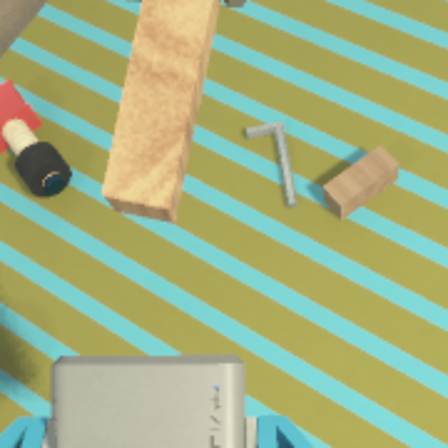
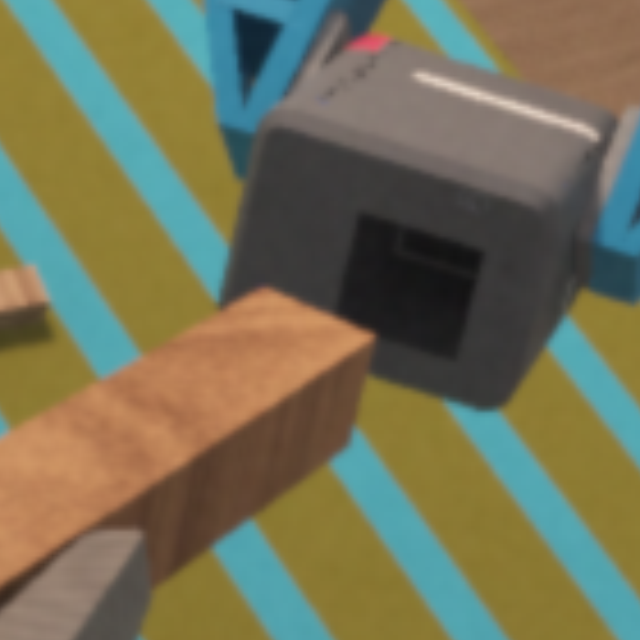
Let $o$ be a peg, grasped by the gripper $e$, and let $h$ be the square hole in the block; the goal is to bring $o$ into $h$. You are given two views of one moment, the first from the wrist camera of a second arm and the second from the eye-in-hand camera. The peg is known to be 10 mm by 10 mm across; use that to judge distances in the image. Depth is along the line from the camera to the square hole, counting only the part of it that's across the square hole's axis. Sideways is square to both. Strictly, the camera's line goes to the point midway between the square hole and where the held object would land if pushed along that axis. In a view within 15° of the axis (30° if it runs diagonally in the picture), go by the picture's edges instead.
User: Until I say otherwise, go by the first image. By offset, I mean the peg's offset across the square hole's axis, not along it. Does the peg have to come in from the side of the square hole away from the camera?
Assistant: No
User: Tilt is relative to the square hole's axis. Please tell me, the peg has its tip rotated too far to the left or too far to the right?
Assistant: Too far to the left.
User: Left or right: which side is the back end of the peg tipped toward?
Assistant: Right
